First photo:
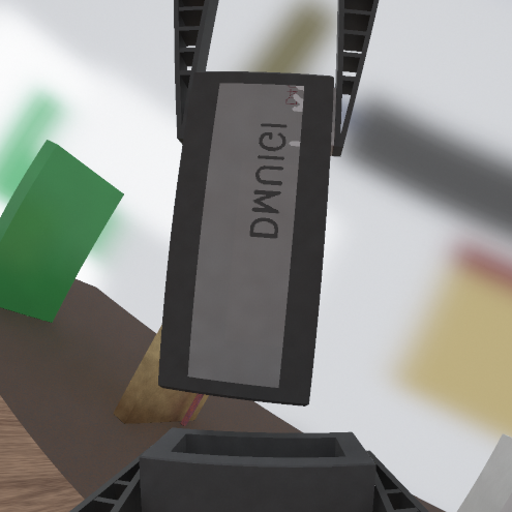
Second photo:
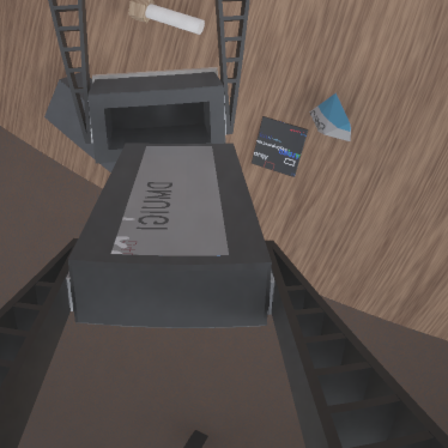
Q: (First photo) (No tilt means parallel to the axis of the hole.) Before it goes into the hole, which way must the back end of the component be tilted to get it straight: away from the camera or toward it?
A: The back end must be tilted 6° away from the camera.
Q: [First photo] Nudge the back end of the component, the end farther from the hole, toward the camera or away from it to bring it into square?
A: Away from it
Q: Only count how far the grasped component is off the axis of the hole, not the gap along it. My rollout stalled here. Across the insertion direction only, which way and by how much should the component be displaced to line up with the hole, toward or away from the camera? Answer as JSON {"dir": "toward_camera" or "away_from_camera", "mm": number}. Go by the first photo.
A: {"dir": "toward_camera", "mm": 13.0}
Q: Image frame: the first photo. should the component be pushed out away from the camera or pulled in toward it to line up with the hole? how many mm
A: pulled in toward the camera, 13.0 mm
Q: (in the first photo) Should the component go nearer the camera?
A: Yes
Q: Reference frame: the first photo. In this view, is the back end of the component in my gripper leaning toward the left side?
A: No
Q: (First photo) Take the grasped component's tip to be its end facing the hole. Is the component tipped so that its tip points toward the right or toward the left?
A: Its tip points toward the left.
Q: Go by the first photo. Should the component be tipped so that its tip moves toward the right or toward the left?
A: Its tip should move toward the right.
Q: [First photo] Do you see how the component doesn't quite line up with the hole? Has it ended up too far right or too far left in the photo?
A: It's ended up too far left.
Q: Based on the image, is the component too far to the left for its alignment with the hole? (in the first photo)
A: Yes
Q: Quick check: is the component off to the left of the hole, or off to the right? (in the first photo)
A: It's off to the left.
